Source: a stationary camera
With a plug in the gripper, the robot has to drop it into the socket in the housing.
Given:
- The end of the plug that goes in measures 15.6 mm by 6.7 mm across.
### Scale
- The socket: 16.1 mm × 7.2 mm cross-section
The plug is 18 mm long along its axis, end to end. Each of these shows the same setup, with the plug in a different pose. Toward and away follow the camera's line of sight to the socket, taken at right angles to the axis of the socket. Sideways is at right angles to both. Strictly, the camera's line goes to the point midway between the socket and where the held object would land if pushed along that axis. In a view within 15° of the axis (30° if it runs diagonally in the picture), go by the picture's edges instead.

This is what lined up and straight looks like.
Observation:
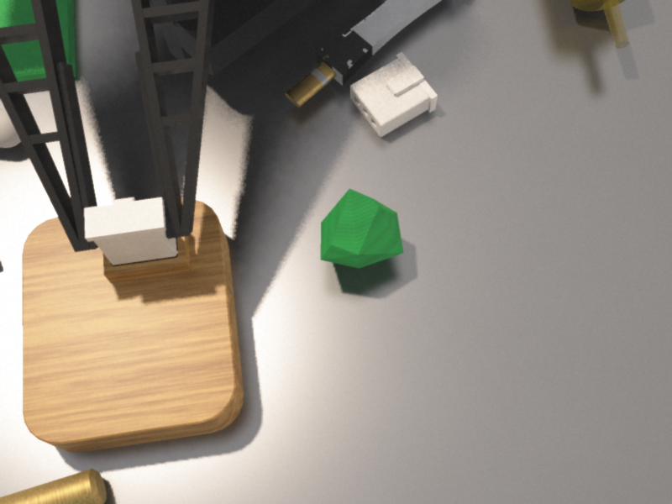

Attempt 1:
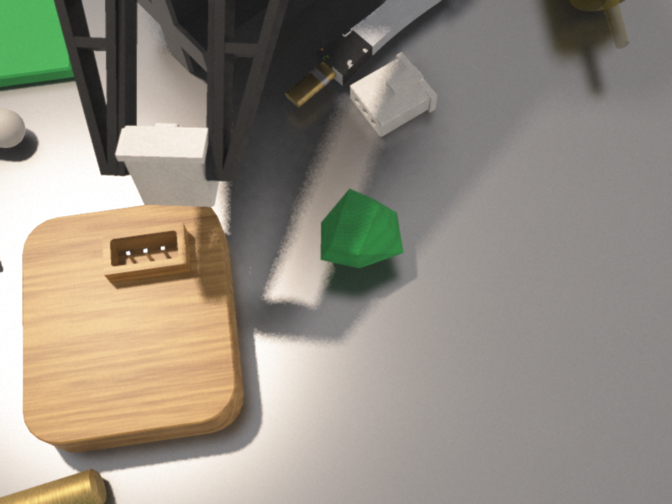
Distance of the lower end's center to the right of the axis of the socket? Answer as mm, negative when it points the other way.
13
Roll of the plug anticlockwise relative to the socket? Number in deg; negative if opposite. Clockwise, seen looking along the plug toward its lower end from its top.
-12
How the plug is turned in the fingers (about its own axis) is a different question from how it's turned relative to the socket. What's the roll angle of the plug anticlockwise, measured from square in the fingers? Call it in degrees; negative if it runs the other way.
0
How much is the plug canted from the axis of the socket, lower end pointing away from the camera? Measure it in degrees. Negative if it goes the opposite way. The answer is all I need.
-8
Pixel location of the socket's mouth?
[144, 248]
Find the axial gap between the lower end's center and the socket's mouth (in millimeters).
23 mm

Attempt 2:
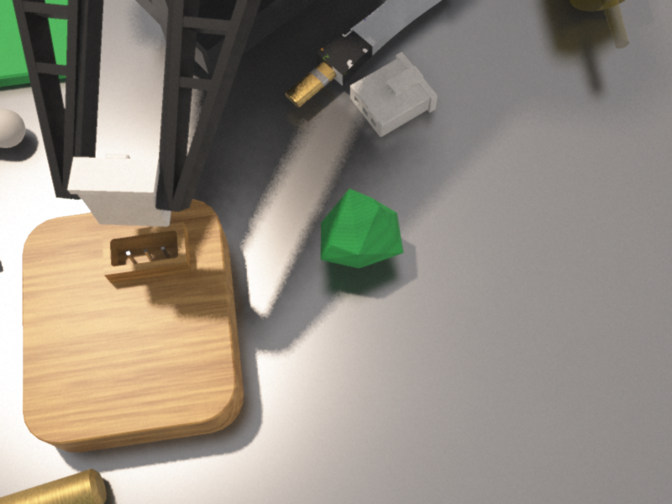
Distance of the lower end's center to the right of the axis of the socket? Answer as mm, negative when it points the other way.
3
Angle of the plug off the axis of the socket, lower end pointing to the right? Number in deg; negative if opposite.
0
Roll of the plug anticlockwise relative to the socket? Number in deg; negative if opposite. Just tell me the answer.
-11
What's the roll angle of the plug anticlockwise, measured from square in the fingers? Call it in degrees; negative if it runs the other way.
5
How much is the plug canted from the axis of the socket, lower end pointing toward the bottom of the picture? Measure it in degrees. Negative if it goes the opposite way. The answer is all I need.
0
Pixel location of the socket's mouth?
[144, 248]
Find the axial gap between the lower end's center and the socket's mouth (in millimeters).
19 mm

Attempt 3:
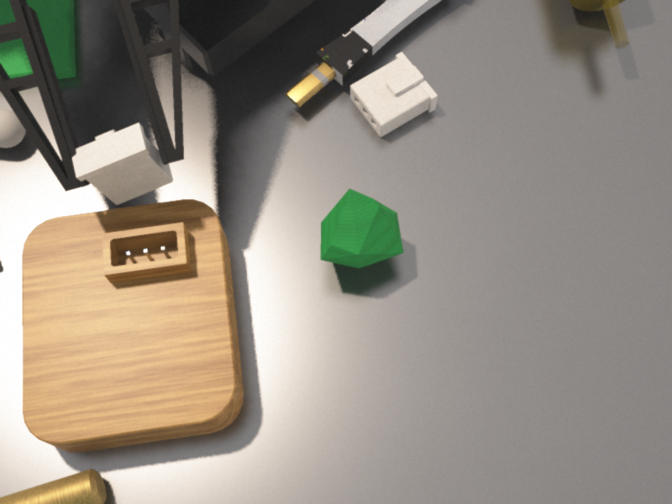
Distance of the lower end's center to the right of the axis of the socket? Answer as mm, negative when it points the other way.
8
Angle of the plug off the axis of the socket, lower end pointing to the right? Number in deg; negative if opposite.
10
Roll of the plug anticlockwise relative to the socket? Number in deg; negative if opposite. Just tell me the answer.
10
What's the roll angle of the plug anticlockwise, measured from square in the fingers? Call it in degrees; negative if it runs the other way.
0
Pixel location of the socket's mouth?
[144, 248]
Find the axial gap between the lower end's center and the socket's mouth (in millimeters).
2 mm

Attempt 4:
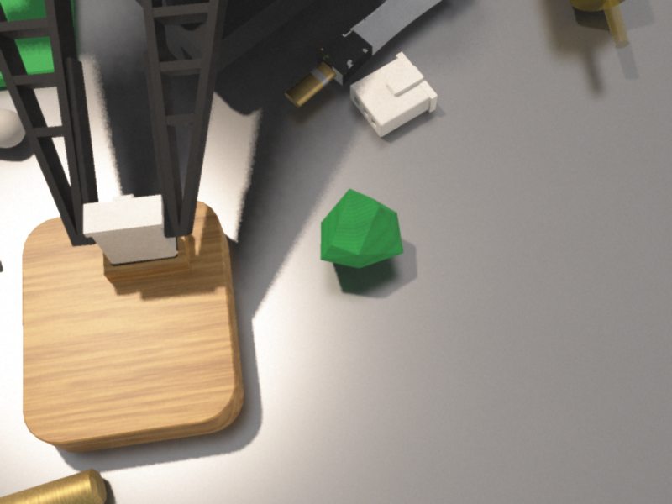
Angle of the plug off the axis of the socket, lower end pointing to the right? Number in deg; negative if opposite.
1
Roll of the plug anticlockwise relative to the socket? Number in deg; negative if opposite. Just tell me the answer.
-2
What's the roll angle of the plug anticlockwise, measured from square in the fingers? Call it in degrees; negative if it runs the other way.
2
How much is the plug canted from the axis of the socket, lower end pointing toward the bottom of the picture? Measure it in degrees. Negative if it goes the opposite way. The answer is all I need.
3
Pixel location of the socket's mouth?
[144, 248]
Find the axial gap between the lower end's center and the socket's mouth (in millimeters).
0 mm

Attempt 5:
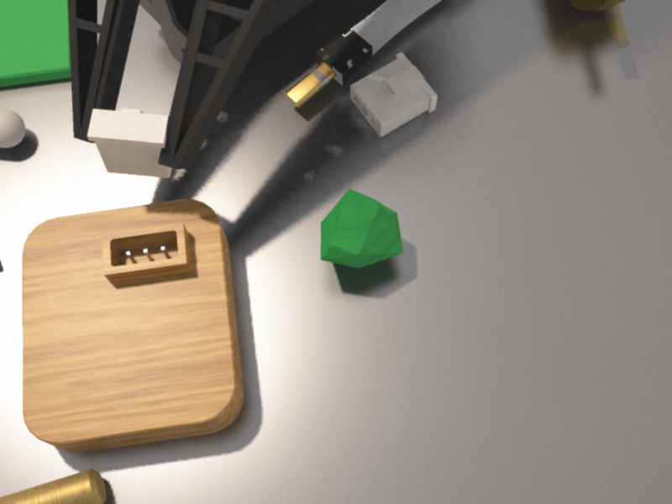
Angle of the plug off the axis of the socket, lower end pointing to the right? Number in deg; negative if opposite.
-5
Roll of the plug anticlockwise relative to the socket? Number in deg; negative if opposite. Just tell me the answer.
-12
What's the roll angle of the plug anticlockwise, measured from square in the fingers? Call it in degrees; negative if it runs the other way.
15
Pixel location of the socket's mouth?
[144, 248]
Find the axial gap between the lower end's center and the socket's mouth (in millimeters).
2 mm

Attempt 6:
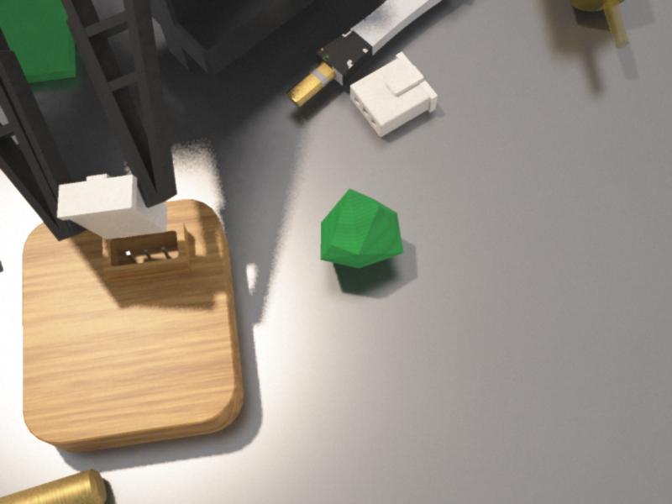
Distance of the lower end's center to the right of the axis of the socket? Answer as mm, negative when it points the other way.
1
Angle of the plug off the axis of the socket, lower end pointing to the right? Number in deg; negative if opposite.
14
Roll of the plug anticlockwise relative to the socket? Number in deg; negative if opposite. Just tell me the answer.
-7
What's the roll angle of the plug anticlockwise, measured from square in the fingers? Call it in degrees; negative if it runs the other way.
-13
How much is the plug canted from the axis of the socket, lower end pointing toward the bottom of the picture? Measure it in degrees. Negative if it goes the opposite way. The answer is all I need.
-5
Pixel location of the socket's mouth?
[144, 248]
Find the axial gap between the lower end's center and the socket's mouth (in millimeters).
10 mm

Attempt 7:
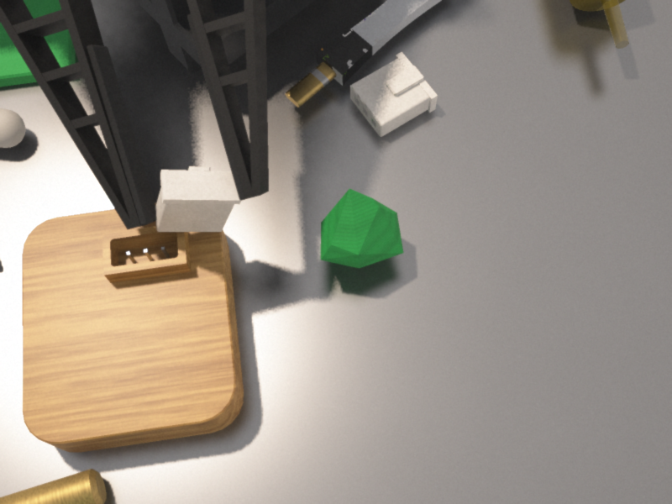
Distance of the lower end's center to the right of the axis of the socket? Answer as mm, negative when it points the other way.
13
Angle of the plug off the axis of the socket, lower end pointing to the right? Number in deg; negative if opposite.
-18
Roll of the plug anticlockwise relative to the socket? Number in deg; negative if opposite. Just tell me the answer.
0
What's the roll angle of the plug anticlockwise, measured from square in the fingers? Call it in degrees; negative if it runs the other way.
0
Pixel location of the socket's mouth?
[144, 248]
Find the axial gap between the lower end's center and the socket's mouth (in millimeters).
3 mm
